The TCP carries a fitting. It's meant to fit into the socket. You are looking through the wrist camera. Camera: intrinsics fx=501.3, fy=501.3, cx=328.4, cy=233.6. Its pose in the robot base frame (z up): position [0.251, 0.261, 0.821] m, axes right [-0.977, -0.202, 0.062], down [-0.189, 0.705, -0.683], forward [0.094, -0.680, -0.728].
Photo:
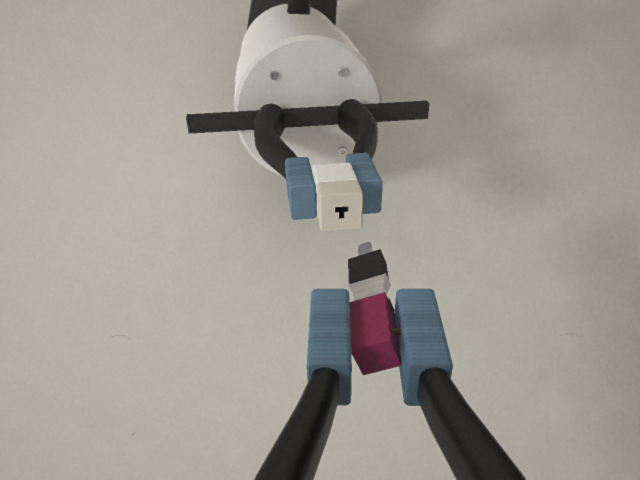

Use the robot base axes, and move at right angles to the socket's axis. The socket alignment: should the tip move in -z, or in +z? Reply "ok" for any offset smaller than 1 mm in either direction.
-z
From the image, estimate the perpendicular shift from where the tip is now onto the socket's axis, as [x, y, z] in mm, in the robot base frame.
[3.1, 1.7, -2.5]
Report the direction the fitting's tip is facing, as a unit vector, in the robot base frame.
[0.17, -0.96, -0.23]
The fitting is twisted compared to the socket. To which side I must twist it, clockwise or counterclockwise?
Clockwise
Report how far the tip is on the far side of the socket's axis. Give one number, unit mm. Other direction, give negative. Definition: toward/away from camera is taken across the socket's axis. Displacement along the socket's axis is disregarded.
-1
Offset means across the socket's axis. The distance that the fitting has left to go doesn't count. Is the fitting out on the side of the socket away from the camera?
No
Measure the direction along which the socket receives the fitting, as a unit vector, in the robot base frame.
[0.32, -0.92, -0.24]
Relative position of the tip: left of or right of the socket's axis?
right
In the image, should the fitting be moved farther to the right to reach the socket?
No
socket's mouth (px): (341, 212)
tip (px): (365, 244)
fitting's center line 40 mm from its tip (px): (374, 341)
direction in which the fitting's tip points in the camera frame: [0.01, -0.55, 0.83]
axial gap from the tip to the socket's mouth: 24 mm
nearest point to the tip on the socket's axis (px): (354, 252)
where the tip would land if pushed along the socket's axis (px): (352, 205)
